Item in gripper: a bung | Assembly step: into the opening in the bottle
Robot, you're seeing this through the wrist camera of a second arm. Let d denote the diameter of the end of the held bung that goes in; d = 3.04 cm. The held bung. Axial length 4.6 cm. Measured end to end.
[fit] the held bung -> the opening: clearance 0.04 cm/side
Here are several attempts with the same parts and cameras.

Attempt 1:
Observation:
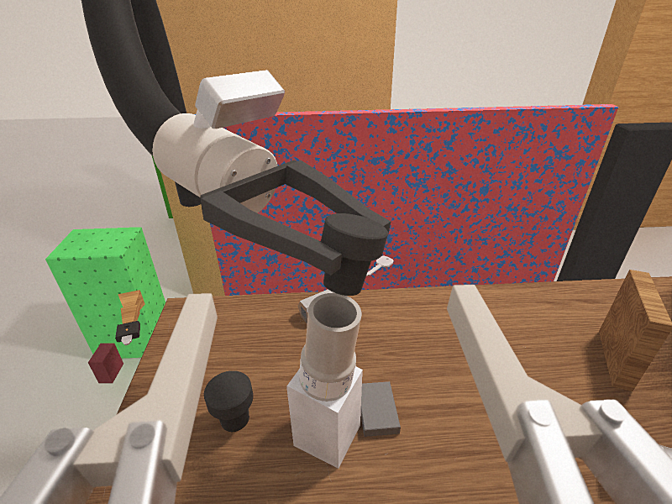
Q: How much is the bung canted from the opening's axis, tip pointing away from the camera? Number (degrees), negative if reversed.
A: -14
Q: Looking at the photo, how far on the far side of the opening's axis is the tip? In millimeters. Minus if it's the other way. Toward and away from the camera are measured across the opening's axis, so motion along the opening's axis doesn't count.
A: 10
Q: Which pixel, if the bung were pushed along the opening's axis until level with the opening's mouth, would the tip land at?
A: (339, 302)
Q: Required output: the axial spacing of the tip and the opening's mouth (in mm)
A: 16

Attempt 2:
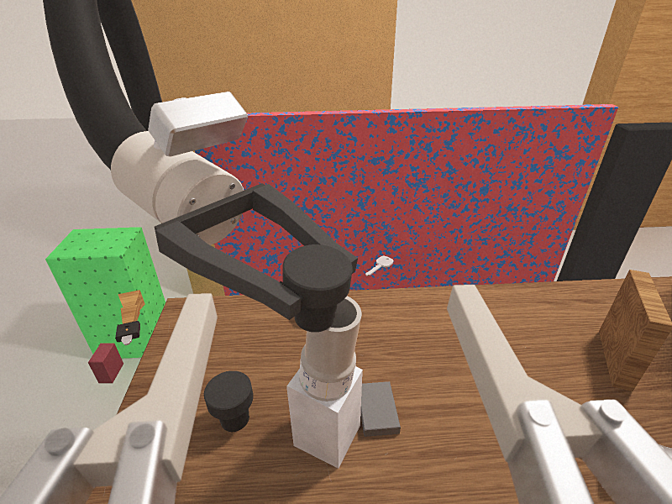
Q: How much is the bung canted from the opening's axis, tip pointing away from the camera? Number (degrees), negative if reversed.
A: 2
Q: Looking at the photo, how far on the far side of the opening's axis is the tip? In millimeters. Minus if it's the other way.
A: -11
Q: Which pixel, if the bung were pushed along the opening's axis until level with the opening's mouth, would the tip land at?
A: (314, 320)
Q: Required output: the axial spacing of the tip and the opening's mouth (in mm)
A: 4

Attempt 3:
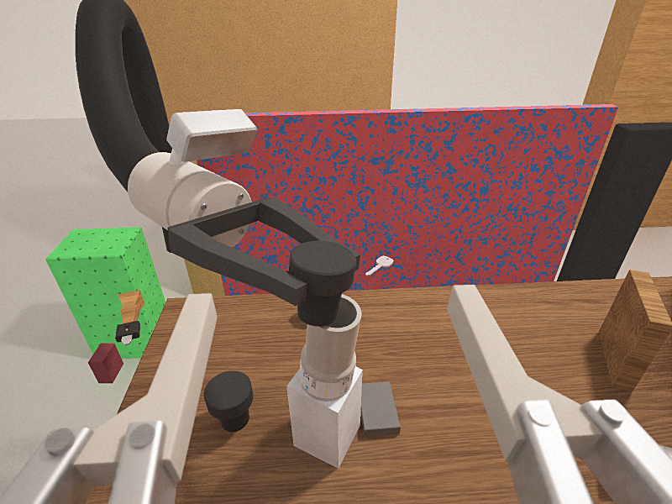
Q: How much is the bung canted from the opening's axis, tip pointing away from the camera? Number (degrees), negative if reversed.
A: -8
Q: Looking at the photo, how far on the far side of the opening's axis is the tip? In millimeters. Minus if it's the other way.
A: -6
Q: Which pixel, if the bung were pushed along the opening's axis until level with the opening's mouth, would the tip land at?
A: (317, 315)
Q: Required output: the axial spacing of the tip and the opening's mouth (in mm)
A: 2

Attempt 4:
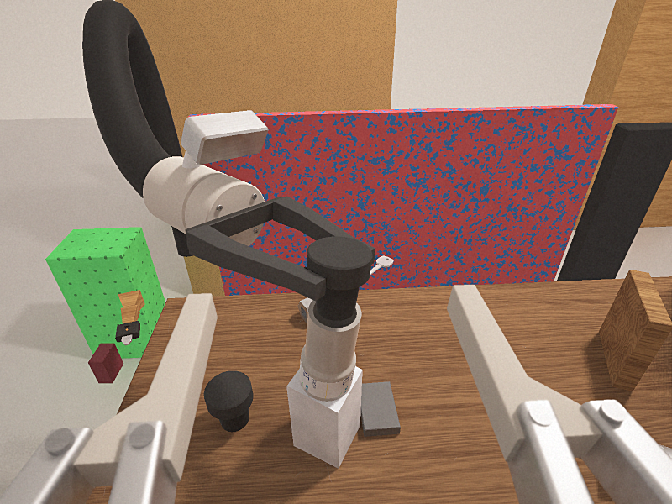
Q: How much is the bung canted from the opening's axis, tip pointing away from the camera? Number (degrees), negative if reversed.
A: -7
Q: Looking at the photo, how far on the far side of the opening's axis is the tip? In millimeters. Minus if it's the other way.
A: 0
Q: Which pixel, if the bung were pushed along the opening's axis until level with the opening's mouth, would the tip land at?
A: (335, 311)
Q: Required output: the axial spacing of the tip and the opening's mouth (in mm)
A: 3

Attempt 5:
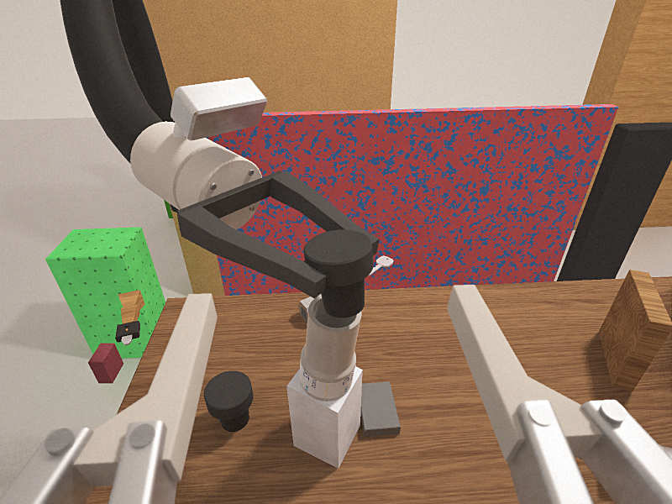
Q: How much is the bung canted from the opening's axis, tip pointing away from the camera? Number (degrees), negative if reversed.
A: -6
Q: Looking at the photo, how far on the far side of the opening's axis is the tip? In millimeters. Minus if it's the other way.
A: -7
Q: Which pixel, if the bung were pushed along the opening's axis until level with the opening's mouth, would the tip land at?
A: (341, 319)
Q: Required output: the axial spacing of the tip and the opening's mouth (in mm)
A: 14

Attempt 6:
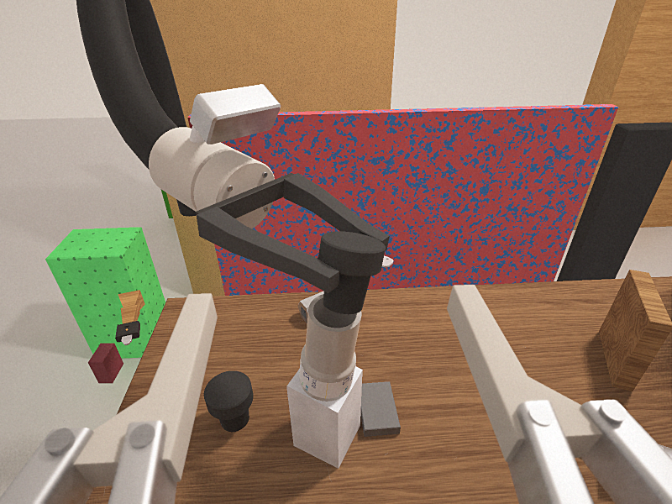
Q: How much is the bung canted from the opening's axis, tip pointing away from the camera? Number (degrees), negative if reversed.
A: -19
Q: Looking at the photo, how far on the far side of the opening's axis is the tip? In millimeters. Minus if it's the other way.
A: -3
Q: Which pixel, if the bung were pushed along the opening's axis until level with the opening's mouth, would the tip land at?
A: (341, 315)
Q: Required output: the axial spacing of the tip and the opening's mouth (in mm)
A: 11

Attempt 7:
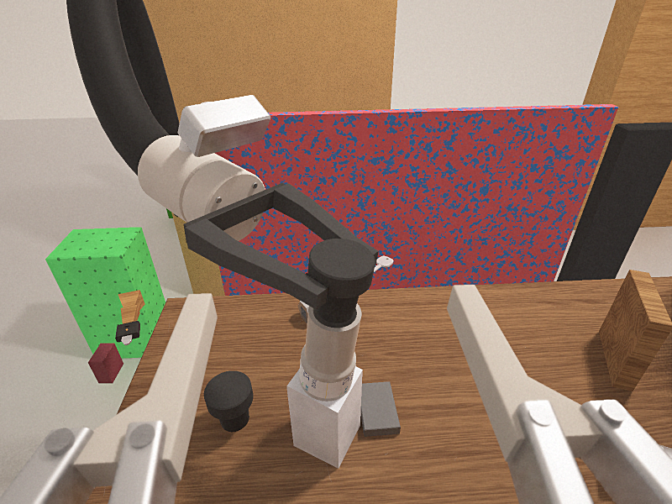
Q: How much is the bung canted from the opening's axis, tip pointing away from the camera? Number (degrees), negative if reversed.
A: 0
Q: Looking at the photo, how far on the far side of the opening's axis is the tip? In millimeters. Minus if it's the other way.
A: 0
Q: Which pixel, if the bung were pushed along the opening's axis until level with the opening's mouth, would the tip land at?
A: (335, 311)
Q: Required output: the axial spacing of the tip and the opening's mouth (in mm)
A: 3

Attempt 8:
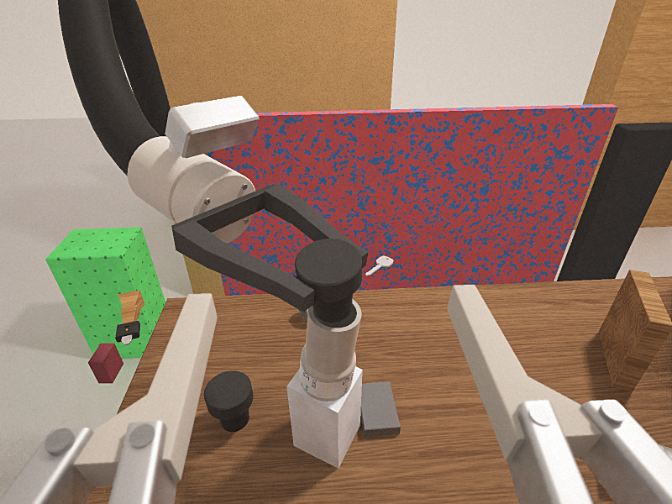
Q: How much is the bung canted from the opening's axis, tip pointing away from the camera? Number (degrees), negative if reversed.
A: 7
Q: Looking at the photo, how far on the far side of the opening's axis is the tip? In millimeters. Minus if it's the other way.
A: 2
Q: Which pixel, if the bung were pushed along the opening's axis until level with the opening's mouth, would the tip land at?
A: (332, 309)
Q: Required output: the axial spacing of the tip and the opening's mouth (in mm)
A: 3
